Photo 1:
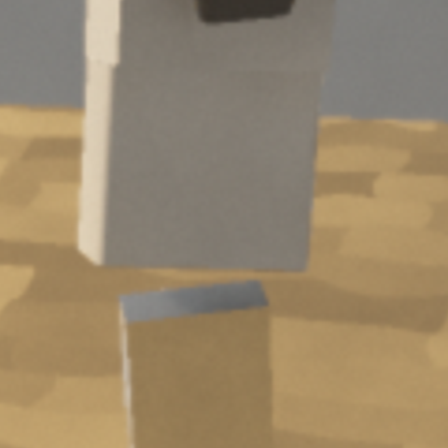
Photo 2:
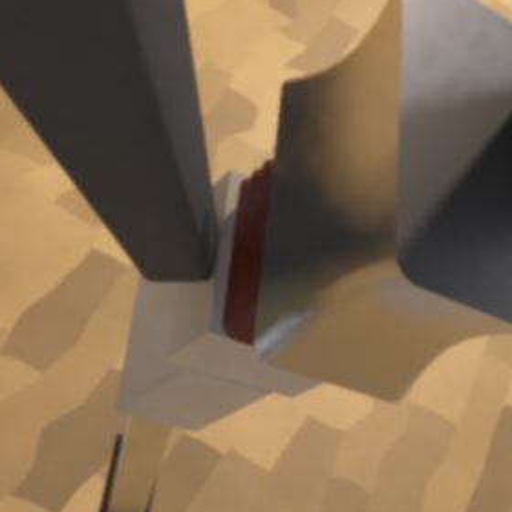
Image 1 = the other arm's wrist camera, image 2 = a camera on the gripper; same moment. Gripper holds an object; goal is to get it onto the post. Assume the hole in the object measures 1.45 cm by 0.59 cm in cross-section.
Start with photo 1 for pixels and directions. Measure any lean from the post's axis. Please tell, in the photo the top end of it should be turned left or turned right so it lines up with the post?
left

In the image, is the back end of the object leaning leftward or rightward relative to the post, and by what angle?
Rightward, 6°

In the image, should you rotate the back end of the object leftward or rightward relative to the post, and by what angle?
Leftward, 6°

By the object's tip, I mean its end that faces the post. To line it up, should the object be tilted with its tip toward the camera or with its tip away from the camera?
Tilt it 21° with its tip away from the camera.

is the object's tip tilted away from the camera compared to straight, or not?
no

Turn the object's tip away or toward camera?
away
